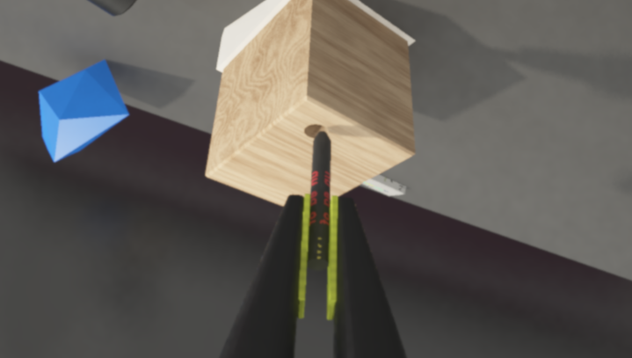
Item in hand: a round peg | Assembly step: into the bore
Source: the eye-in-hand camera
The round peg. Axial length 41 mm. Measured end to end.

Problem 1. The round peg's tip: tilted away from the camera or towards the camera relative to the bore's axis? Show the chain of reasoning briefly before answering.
Tip at [322, 134]
30 mm back along its center line: [319, 224]
If it were straight, that would be at [318, 235]
The difference has a component of 9.0 px towards the camera
At about 1.76 px/mm, that's 9.0 / 1.76 = 5.1 mm
Its back end leans asin(5.1 / 30) = 10° that way, so its tip points away from the camera
Answer: away
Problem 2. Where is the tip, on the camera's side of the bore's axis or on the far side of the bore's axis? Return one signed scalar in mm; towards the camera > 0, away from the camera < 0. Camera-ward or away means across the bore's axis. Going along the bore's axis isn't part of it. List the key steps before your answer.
Tip at [322, 134], bore at [316, 131]
Gap along the axis ≈ 2.0 mm
Pushed straight in, it lands at [322, 128]
Its miss has a component of 3.5 px towards the camera
Scale that way ≈ 2.13 px/mm
Offset = 3.5 / 2.13 = 1.6 mm
Answer: 1.6
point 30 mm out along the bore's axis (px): [311, 230]
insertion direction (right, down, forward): [0.03, -0.87, 0.50]
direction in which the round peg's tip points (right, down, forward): [0.03, -0.77, 0.64]
